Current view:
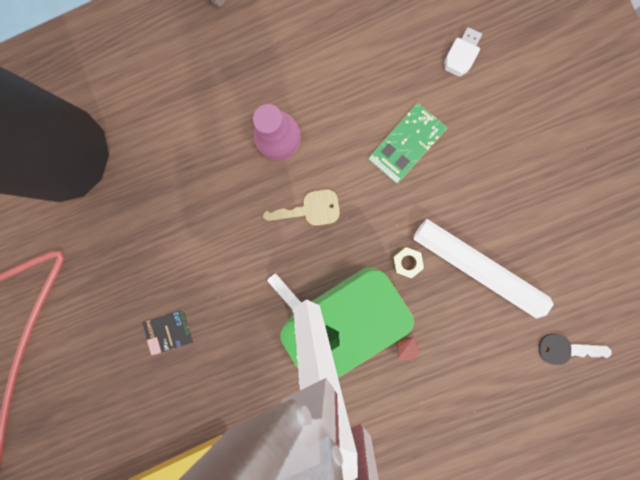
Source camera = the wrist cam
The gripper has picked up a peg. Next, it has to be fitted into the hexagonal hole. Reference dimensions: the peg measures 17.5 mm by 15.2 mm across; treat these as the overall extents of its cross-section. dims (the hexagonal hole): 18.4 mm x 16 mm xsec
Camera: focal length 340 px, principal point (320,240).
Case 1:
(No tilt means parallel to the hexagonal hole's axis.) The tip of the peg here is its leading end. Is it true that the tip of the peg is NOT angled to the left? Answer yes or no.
no
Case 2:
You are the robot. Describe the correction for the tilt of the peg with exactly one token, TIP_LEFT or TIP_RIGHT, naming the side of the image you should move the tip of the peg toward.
TIP_RIGHT
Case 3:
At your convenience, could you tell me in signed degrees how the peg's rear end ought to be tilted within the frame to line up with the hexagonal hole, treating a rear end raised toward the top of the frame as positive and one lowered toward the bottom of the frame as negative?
+15.7°
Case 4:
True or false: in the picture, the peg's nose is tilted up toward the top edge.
True
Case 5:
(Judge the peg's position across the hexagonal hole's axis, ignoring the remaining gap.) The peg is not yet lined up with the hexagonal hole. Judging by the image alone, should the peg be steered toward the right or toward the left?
Toward the right
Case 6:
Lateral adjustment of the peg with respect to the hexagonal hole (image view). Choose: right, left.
Right
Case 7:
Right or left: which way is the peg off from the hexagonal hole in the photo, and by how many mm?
Left, 11.3 mm
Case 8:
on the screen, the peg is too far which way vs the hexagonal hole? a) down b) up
b
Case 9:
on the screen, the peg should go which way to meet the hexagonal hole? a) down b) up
a
